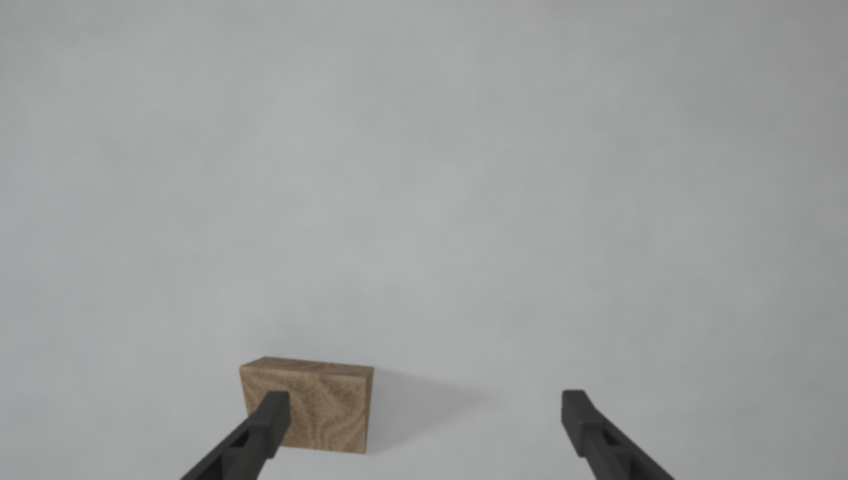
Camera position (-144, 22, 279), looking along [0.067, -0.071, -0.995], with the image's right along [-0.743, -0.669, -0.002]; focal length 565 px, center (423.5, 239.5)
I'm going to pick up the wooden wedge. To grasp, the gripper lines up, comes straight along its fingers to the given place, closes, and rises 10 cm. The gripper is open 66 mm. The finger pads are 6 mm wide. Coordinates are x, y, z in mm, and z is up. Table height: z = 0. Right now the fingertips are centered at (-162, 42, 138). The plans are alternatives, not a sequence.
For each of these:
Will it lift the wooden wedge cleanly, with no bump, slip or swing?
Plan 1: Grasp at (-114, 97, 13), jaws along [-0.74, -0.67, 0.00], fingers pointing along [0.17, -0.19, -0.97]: No.
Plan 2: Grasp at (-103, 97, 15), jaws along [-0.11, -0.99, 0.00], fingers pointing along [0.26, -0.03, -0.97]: No.
